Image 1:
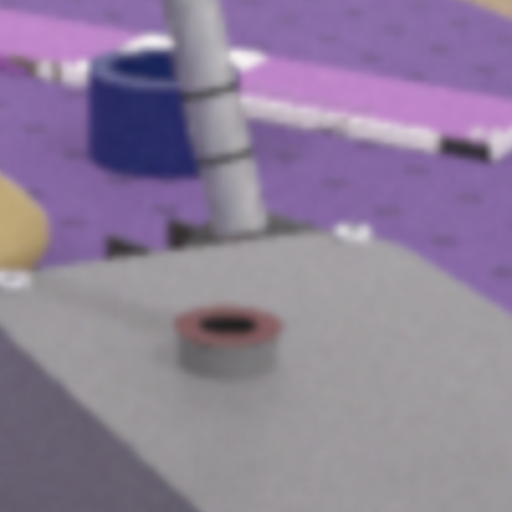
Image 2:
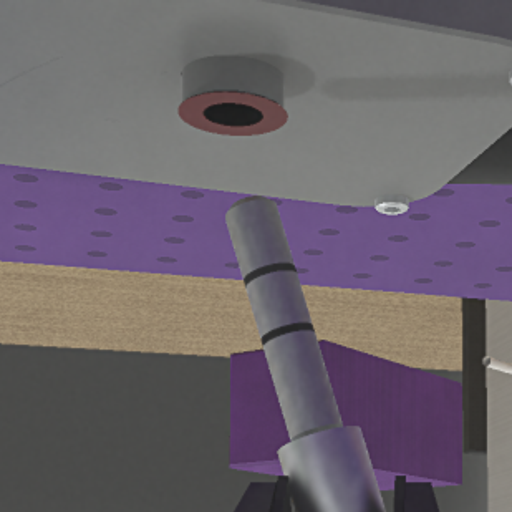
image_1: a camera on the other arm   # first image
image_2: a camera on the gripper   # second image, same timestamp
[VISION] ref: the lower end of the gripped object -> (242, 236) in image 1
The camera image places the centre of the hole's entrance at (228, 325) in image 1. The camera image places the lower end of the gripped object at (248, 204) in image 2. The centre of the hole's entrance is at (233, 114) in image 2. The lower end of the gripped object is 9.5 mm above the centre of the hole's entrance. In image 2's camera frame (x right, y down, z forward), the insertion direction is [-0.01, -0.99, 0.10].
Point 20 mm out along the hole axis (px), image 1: (230, 158)
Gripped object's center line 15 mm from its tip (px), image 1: (213, 107)
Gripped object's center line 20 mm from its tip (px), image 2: (295, 360)
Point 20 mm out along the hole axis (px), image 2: (231, 281)
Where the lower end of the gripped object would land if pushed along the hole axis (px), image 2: (249, 126)
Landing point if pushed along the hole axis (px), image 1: (241, 314)

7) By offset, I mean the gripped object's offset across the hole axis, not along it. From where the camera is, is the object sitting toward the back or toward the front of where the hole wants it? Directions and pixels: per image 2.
back

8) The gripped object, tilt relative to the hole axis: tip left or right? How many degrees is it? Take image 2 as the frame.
16° left

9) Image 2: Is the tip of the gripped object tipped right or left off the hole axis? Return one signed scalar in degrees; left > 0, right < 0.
16

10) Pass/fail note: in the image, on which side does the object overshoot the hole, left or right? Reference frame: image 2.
Right

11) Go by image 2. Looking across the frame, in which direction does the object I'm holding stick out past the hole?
To the right.

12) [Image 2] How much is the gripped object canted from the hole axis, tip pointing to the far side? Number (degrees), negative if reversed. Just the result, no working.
4

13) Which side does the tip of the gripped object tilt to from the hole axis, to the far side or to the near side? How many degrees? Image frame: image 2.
4° to the far side
